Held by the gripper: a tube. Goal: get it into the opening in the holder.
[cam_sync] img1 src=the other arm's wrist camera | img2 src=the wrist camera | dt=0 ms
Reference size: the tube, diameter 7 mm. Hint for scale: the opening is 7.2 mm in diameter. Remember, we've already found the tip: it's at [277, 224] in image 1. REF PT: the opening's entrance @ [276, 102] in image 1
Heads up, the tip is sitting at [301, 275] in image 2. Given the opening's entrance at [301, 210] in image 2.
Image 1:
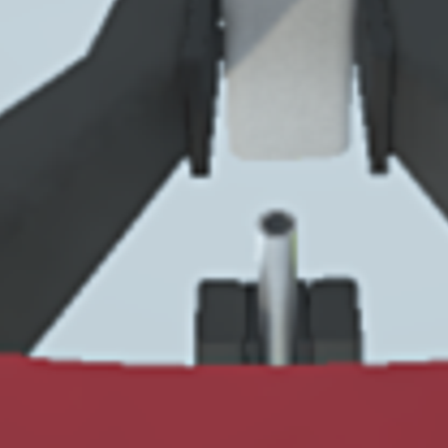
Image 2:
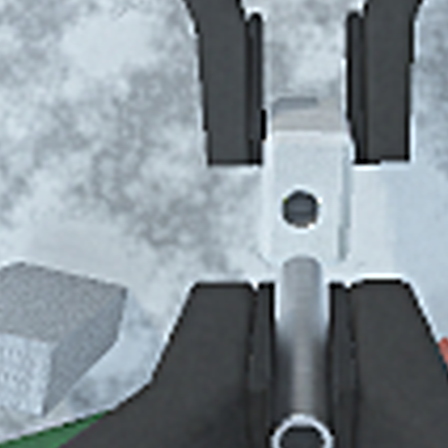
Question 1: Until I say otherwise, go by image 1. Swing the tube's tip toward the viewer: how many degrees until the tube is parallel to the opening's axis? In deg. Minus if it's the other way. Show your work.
Tip at [277, 224]
30 mm back along its center line: [277, 324]
If it were straight, that would be at [278, 328]
The difference has a component of 4.6 px away from the viewer
At about 4.17 px/mm, that's 4.6 / 4.17 = 1.1 mm
Its back end leans asin(1.1 / 30) = 2° that way, so its tip points toward the viewer
Final answer: -2
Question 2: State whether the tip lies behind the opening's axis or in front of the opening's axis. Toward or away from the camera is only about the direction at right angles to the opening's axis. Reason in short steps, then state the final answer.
Image 1: tip at [277, 224], opening at [276, 102]
Image 2: tip at [301, 275], opening at [301, 210]
Let g be the gap along the axis, d the offset away from image 1's camera, and s the offset to the right in image 1
s ≈ 0.0 mm
In image 1 it looks 20.7 mm out along the axis: 0.75 g - 0.66 d = 20.7
In image 2 it looks 10.4 mm out along the axis: 0.26 g + 0.96 d - 0.01 s = 10.4
Solving: g = 30.0 mm, d = 2.7 mm
Final answer: behind
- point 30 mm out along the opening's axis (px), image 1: [277, 236]
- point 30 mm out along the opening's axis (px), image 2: [301, 260]
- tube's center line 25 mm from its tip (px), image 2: [301, 342]
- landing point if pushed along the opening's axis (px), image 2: [301, 223]
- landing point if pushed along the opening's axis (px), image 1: [276, 90]
